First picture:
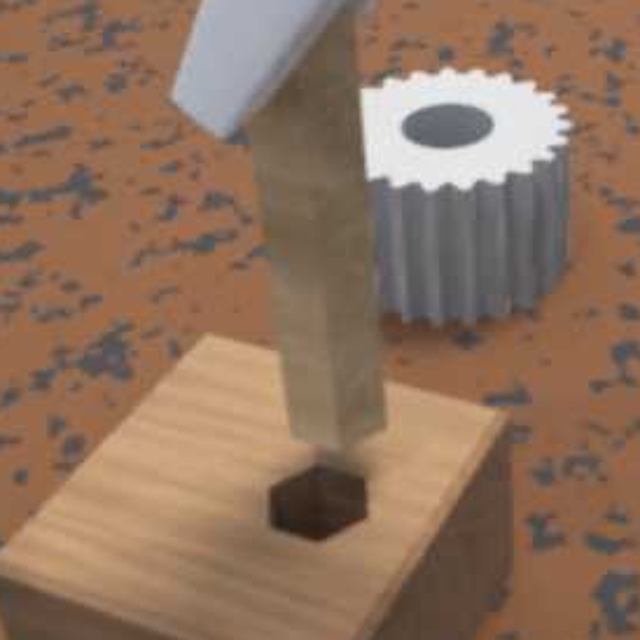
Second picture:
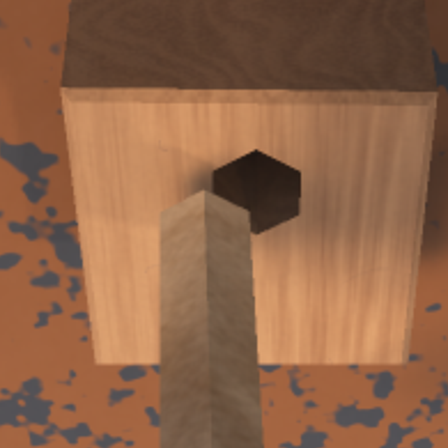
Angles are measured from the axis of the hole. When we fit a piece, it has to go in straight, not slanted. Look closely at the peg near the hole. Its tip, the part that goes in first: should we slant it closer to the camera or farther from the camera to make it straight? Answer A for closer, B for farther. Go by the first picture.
A
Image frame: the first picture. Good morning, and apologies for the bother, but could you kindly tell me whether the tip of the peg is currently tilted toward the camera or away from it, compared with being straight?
Away
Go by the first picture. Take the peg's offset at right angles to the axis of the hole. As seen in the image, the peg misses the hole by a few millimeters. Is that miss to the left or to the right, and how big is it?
To the right, 2.9 mm
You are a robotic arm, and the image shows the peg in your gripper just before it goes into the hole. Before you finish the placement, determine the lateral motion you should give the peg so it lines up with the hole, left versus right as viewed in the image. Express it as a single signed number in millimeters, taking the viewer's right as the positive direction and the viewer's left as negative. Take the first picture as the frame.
-2.9 mm
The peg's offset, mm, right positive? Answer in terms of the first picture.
2.9 mm
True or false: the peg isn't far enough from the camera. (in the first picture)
False
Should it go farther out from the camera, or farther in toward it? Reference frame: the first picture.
Farther in toward the camera, 4.5 mm.
